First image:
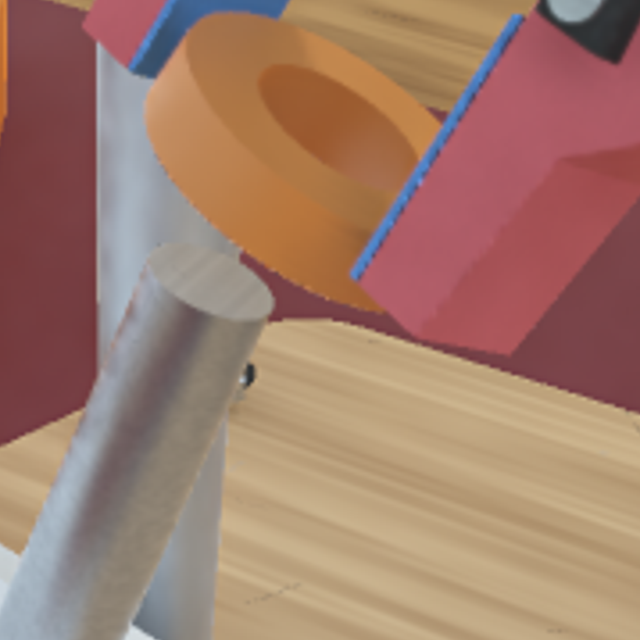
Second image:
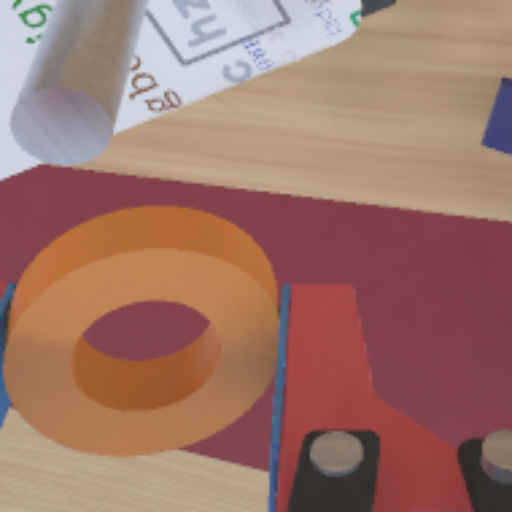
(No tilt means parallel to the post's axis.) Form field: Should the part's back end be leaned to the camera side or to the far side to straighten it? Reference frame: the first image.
The back end should be leaned 2° to the far side.
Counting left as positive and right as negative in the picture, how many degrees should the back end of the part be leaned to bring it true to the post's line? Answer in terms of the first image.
10°
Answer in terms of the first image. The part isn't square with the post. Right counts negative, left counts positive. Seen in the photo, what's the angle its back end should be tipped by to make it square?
10°
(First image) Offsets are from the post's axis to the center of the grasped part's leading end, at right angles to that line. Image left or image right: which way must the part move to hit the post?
Image left
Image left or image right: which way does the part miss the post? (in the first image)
Image right
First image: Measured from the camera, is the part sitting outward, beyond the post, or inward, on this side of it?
Inward
